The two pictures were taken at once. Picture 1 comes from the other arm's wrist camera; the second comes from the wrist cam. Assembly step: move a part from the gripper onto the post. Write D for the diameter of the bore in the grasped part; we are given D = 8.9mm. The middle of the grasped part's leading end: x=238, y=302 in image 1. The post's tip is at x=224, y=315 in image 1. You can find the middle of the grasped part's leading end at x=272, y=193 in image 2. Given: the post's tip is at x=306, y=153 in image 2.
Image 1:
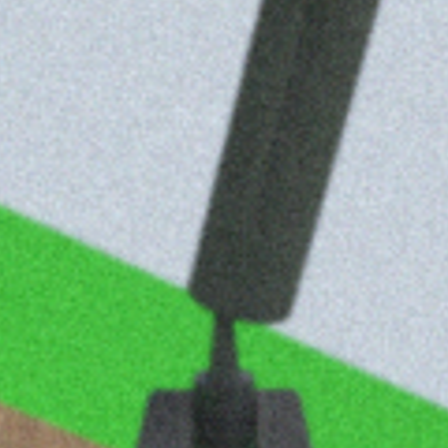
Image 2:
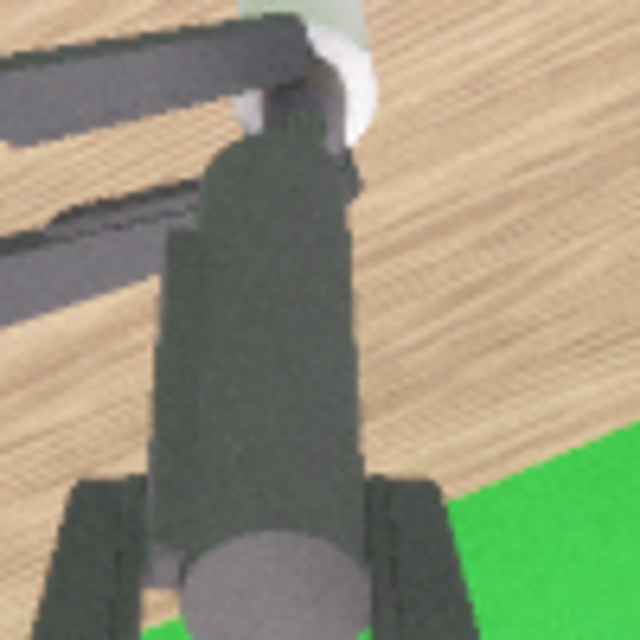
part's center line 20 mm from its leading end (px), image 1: x=288, y=118
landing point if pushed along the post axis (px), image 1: x=238, y=324

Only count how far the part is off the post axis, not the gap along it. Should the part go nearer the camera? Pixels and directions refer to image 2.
Yes
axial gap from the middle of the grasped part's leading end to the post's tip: 2.3 mm
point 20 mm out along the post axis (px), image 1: x=224, y=127

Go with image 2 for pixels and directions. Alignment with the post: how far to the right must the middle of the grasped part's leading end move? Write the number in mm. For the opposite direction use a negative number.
2.6
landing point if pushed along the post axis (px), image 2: x=272, y=184
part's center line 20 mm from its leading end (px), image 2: x=274, y=350
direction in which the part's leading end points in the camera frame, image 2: [-0.02, -0.53, 0.85]

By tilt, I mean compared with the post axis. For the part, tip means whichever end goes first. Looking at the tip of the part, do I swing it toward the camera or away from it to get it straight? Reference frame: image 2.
Away

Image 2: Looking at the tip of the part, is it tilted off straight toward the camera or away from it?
Toward
